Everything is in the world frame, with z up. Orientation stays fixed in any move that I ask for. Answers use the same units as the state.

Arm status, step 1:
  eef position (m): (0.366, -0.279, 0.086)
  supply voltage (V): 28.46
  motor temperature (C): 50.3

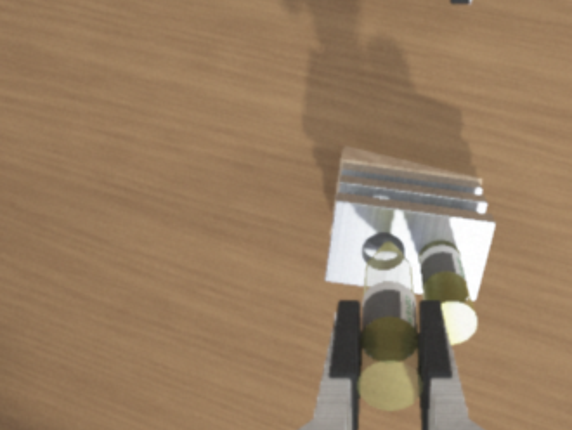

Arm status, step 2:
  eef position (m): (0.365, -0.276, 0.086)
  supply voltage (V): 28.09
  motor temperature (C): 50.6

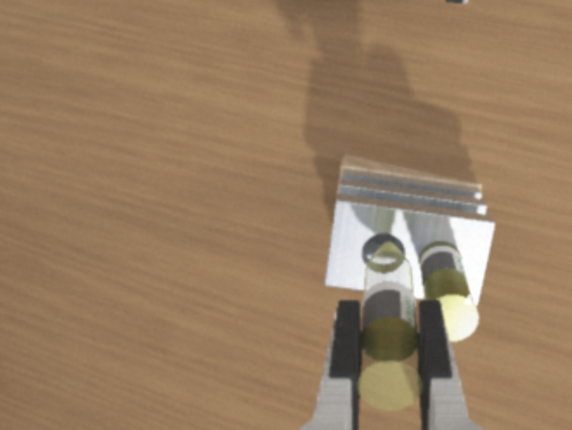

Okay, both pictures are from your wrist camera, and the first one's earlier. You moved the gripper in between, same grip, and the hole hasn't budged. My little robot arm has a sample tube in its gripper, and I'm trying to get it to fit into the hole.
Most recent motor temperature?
50.6 C
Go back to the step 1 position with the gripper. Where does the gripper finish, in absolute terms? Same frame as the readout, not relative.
(0.366, -0.279, 0.086)
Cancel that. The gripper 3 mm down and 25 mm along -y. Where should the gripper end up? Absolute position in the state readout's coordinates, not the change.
(0.365, -0.301, 0.083)
